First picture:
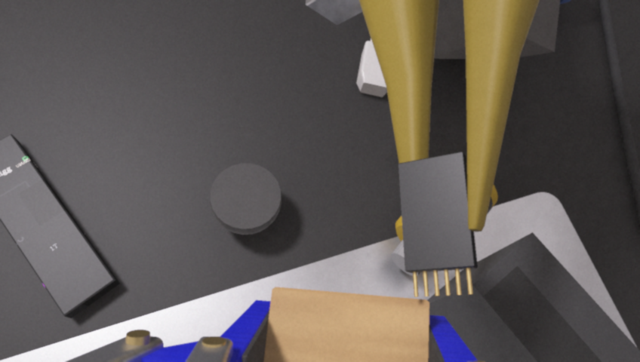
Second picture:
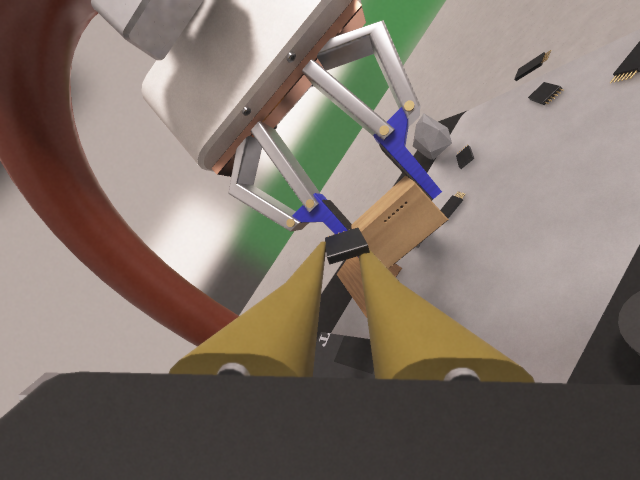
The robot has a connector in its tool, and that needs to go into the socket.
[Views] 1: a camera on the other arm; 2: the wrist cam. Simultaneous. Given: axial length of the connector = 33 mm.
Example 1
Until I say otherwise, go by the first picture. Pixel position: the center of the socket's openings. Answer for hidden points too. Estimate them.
[335, 292]

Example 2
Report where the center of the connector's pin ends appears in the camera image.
[442, 295]

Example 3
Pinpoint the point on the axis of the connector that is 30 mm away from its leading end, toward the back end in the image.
[432, 171]

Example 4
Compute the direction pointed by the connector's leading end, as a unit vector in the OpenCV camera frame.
[0.01, 0.96, -0.29]

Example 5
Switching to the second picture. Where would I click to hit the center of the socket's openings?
[395, 212]

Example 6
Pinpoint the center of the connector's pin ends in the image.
[341, 232]

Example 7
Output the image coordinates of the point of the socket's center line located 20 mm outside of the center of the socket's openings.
[403, 224]

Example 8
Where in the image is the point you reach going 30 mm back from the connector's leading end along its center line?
[347, 252]

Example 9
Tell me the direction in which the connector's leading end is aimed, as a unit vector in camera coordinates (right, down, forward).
[-0.01, -0.28, 0.96]

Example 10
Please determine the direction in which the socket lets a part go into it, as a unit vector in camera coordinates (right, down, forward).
[0.06, -0.34, 0.94]

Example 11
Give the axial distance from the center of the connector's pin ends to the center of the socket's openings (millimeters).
1 mm

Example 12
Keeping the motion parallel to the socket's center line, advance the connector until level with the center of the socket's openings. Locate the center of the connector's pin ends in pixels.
[341, 232]

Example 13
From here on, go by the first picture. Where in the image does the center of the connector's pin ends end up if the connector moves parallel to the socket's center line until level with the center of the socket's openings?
[442, 299]

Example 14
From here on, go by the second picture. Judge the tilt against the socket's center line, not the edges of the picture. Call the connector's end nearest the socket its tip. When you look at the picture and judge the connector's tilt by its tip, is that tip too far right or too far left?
The tip is too far left.

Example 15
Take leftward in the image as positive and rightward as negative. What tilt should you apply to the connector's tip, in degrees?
-5°

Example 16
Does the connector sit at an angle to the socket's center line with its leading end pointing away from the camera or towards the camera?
away

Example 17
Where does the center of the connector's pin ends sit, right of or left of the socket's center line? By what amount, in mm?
left, 27 mm

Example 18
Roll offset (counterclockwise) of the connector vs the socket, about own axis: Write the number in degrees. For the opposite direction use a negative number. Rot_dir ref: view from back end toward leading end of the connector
-27

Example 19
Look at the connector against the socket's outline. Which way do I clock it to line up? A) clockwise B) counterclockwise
B

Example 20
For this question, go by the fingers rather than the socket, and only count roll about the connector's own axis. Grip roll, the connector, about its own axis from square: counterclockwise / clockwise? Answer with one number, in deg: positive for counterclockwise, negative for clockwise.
16

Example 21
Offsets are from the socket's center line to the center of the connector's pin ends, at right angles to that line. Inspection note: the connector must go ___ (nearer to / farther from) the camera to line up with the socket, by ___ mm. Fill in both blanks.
Nearer to, 2 mm

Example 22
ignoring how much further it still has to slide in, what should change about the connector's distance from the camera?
make it closer
